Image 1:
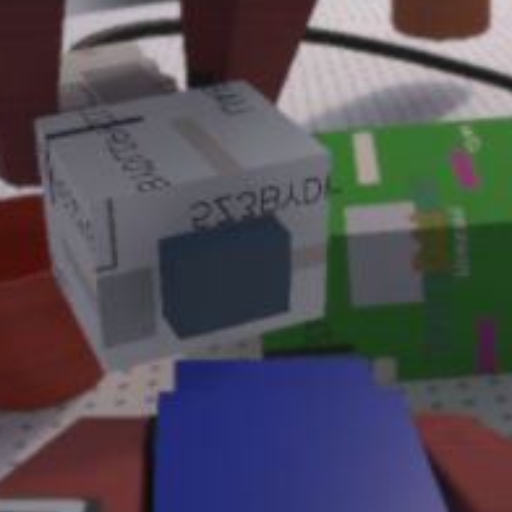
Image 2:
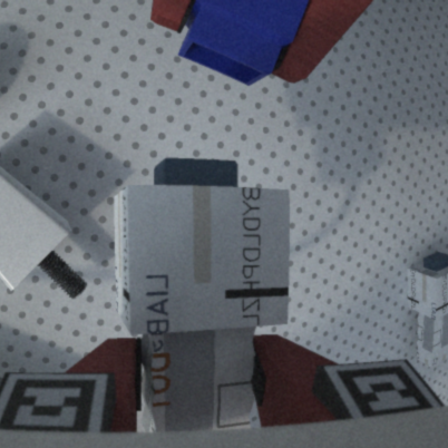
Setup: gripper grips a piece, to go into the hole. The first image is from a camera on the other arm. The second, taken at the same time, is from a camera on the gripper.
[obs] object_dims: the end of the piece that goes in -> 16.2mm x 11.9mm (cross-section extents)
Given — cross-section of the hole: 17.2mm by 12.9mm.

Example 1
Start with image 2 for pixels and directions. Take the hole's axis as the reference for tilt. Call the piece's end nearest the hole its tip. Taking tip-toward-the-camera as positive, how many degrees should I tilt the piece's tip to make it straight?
6 degrees

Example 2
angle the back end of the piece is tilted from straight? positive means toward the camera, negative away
+6°

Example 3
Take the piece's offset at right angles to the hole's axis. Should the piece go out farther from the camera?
Yes

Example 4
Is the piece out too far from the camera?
No

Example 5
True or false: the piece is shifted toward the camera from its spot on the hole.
True

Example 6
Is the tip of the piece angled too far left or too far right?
Too far left

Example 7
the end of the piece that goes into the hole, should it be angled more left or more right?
right

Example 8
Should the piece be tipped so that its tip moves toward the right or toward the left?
Its tip should move toward the right.

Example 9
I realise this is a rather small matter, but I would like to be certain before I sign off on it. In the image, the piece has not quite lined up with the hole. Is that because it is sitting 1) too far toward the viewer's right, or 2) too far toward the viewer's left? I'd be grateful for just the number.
1

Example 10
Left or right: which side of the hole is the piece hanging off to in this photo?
right

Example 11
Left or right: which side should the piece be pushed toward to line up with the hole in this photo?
left
